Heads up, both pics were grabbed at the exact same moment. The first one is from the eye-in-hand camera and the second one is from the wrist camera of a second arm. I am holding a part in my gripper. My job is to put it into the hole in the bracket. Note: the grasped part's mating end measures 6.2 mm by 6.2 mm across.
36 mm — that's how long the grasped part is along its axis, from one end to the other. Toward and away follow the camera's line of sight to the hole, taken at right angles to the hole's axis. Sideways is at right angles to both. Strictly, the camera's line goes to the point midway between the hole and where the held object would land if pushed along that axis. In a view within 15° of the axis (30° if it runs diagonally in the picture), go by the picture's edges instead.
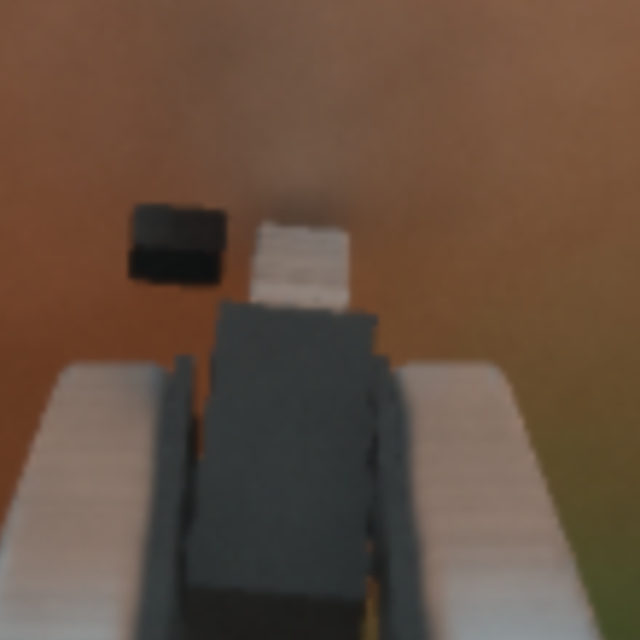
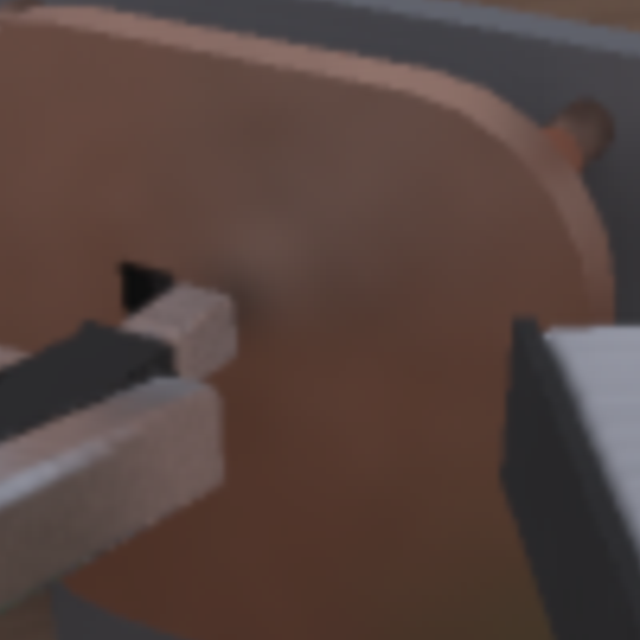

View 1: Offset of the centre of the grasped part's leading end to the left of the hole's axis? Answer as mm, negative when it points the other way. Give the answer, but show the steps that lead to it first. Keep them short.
Tip at [300, 264], hole at [177, 246]
Gap along the axis ≈ 2.1 mm
Pushed straight in, it lands at [300, 248]
Its miss has a component of 123.1 px to the right
Scale that way ≈ 14.66 px/mm
Offset = 123.1 / 14.66 = 8.4 mm
Answer: -8.4
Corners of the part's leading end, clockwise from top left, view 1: [257, 221], [350, 230], [342, 306], [252, 298]
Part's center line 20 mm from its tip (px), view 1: [286, 449]
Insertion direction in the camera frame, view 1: [0.01, -0.54, 0.84]
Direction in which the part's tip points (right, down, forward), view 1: [0.05, -0.54, 0.84]
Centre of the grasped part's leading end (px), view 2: [209, 318]
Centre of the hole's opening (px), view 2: [149, 296]
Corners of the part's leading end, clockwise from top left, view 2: [179, 281], [233, 295], [239, 355], [186, 341]
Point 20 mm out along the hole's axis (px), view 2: [17, 393]
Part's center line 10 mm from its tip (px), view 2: [141, 366]
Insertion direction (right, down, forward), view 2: [0.61, -0.40, 0.69]
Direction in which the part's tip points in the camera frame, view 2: [0.64, -0.39, 0.66]
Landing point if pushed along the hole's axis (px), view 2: [222, 308]
